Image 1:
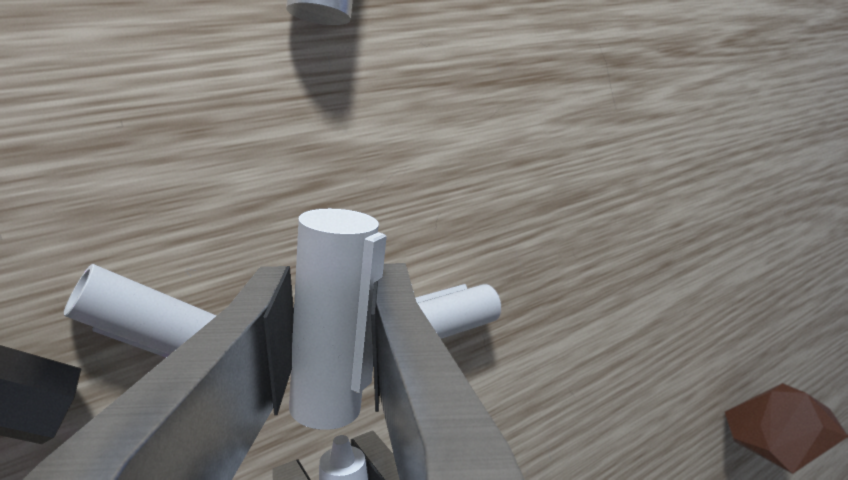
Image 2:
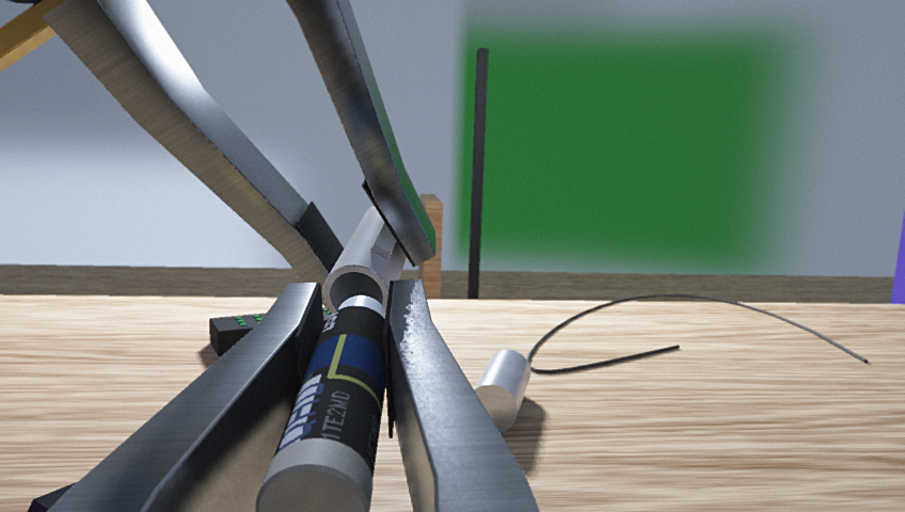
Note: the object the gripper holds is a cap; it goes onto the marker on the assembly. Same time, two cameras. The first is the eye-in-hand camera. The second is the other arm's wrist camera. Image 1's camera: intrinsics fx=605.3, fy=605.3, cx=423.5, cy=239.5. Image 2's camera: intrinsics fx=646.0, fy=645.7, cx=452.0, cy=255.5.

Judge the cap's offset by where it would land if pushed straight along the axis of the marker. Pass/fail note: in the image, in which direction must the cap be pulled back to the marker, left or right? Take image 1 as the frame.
Right
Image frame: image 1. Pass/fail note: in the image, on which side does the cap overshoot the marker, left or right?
Left
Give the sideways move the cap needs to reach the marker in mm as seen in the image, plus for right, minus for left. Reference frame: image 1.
+3.6 mm
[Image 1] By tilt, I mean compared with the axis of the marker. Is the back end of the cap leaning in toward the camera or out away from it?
toward
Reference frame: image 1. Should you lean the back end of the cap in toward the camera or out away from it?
away
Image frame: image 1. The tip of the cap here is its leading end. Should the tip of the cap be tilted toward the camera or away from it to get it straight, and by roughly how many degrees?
Toward the camera, 2°
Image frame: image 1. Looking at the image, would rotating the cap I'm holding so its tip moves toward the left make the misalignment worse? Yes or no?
Yes
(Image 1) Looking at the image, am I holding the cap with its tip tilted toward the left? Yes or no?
Yes
